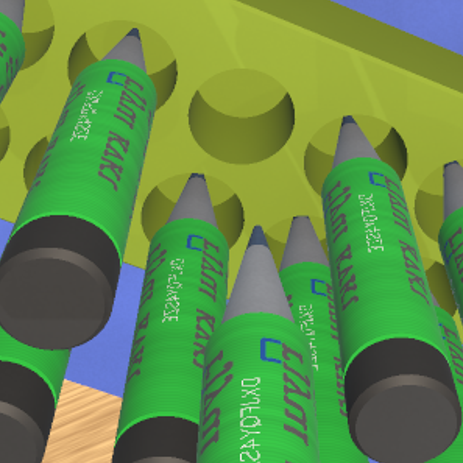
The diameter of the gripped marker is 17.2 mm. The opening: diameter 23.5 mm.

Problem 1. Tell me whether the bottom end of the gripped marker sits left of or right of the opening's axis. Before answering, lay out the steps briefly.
Leading end at (257, 228), opening at (241, 117)
Gap along the axis ≈ 29.4 mm
Pushed straight in, it lands at (257, 153)
Its miss has a component of 16.3 px right
Scale that way ≈ 4.52 px/mm
Offset = 16.3 / 4.52 = 3.6 mm
So: Right

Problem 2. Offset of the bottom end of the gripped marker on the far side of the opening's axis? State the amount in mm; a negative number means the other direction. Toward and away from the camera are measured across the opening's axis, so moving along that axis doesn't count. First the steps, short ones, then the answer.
Leading end at (257, 228), opening at (241, 117)
Gap along the axis ≈ 29.4 mm
Pushed straight in, it lands at (257, 153)
Its miss has a component of 36.5 px away from the camera
Scale that way ≈ 4.04 px/mm
Offset = 36.5 / 4.04 = 9.0 mm
So: 9.0

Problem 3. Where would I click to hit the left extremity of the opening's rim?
(188, 116)

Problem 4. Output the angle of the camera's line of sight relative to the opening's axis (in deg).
27

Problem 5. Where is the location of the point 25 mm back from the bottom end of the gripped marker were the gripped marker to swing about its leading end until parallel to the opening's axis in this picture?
(257, 312)
